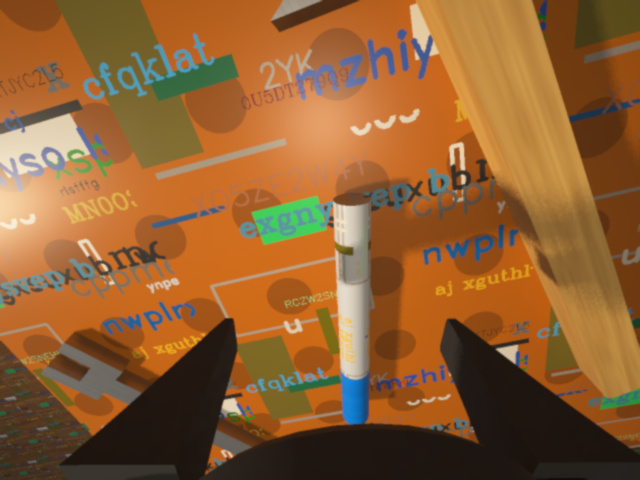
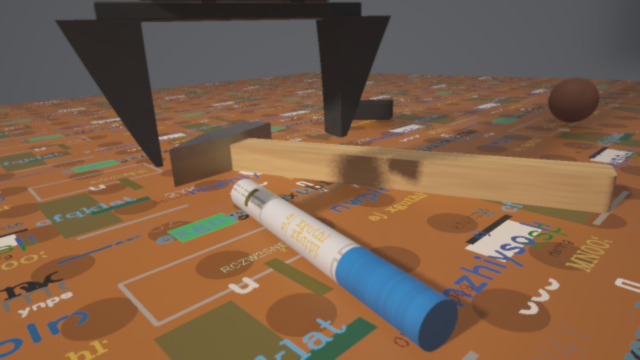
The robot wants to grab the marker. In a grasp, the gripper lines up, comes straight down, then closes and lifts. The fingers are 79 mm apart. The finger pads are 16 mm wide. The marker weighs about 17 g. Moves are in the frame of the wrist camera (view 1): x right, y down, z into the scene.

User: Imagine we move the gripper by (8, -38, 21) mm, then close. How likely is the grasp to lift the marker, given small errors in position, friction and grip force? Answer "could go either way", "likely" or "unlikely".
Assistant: likely

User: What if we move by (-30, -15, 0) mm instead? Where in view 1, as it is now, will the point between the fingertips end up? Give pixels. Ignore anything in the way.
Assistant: (262, 294)

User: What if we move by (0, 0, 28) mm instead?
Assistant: (336, 315)

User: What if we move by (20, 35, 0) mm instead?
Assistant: (391, 424)

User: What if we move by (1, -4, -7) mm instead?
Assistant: (344, 329)

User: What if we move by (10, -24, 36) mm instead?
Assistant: (356, 263)

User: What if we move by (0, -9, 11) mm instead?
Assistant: (338, 305)
